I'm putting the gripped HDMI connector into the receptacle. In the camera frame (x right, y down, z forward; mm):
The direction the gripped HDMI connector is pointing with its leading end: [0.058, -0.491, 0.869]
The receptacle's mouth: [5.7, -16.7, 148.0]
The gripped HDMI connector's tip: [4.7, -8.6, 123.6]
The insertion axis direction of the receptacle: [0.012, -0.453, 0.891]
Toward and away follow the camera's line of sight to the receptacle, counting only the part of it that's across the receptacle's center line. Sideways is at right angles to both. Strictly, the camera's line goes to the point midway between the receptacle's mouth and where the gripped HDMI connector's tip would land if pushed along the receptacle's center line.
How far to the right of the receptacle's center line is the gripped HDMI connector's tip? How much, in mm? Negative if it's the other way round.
0
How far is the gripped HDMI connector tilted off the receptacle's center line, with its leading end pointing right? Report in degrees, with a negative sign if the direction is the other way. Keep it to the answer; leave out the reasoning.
3
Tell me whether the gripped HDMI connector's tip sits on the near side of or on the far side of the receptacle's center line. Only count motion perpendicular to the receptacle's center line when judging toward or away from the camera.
near side
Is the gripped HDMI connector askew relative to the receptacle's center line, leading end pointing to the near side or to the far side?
near side
